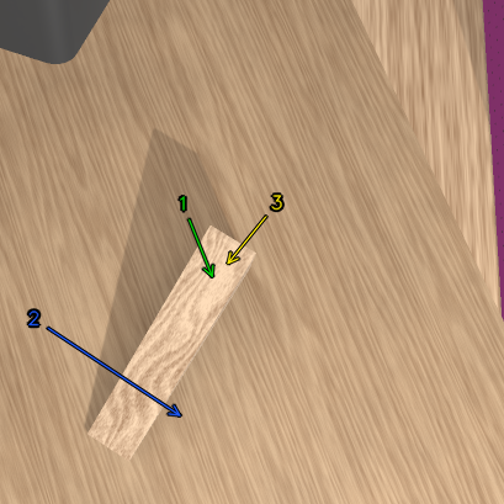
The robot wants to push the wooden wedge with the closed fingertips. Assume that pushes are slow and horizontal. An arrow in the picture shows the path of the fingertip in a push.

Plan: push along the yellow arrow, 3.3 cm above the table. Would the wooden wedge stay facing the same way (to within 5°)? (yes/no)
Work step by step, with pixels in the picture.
The push goes from (266, 216) to (228, 263).
In the picture, it goes mostly down.
The center of mass is at (187, 319). Projected to the push's height, it's at (186, 315).
The push's line passes through the center of mass.
Pushing down, through the center of mass, slides it with almost no turn.
Answer: yes
